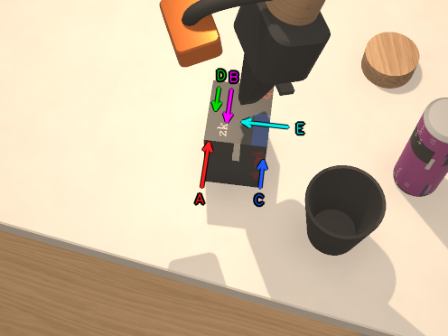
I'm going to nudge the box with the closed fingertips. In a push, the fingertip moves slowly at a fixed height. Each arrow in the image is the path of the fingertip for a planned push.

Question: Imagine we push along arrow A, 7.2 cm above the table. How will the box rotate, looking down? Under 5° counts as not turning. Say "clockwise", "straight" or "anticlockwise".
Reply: clockwise
